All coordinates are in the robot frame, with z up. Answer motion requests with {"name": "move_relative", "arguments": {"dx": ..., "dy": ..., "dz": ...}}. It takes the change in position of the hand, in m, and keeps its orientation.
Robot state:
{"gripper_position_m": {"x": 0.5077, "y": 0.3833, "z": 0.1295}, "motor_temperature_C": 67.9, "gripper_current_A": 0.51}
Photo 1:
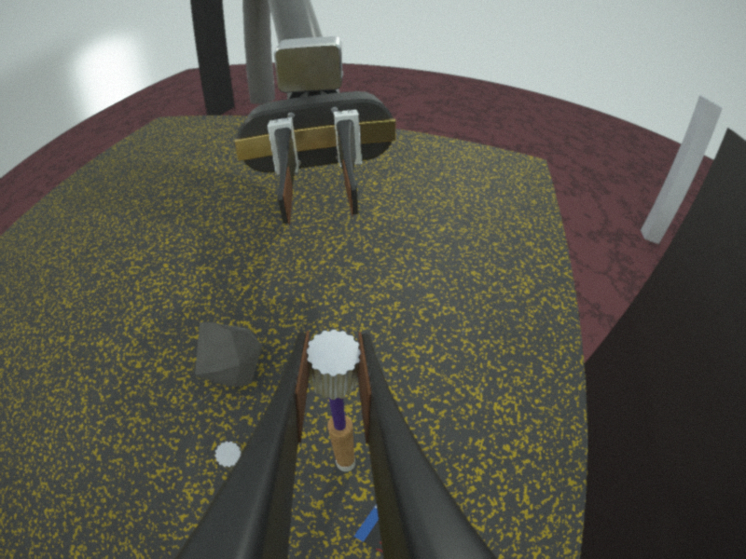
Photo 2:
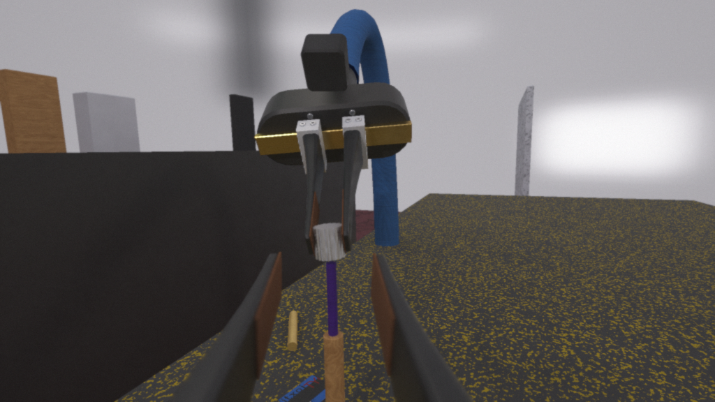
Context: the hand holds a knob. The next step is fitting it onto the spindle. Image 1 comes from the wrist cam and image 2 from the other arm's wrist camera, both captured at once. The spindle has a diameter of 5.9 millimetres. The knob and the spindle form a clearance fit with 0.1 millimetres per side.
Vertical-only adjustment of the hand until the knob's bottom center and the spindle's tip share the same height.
{"name": "move_relative", "arguments": {"dx": 0.0000, "dy": 0.0000, "dz": -0.0036}}
